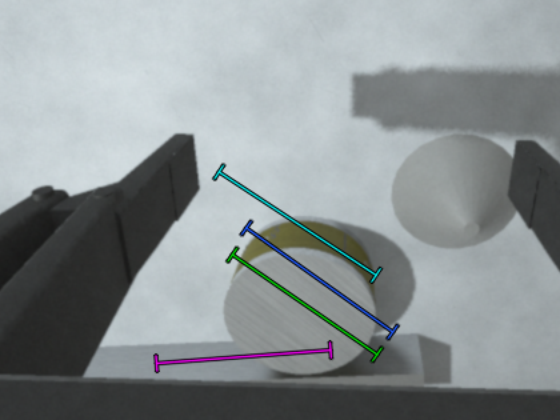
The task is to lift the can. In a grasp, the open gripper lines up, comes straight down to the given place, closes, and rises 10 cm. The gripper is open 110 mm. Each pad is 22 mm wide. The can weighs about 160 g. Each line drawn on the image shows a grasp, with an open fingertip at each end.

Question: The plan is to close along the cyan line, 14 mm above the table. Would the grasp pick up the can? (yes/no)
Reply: no
